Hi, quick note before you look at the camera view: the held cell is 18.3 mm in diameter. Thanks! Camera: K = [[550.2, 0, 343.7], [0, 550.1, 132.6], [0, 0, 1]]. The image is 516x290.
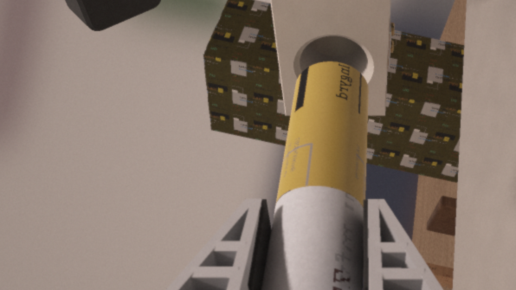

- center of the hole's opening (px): x=333, y=67
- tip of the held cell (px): x=332, y=88
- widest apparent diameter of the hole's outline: 69 px
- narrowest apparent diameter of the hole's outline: 54 px
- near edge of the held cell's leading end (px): x=333, y=60
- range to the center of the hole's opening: 15.0 cm
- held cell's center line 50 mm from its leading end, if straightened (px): x=323, y=265
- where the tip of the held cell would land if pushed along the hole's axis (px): x=333, y=57

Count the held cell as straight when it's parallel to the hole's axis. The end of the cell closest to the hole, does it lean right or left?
It leans right.

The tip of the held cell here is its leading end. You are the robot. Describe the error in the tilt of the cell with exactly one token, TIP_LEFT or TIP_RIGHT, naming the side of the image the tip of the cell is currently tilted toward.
TIP_RIGHT

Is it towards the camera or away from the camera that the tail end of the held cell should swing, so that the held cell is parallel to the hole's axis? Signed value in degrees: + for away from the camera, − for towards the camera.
-1

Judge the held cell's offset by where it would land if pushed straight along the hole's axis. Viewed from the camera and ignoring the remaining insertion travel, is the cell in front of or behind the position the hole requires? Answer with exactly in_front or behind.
in_front

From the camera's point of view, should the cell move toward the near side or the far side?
Toward the far side.
